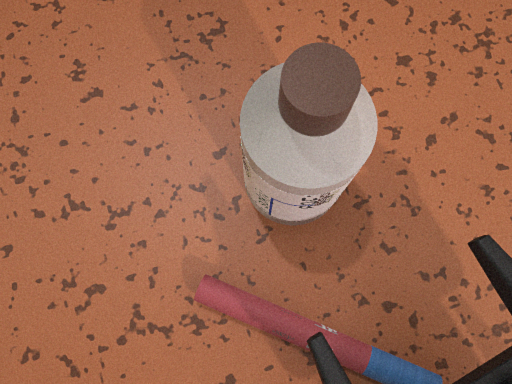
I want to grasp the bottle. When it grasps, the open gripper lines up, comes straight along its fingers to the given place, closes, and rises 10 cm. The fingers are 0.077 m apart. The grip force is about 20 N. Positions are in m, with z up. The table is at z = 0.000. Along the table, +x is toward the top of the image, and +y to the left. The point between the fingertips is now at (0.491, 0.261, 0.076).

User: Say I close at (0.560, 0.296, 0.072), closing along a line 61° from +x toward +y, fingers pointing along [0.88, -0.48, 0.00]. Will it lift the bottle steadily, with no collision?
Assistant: Yes.
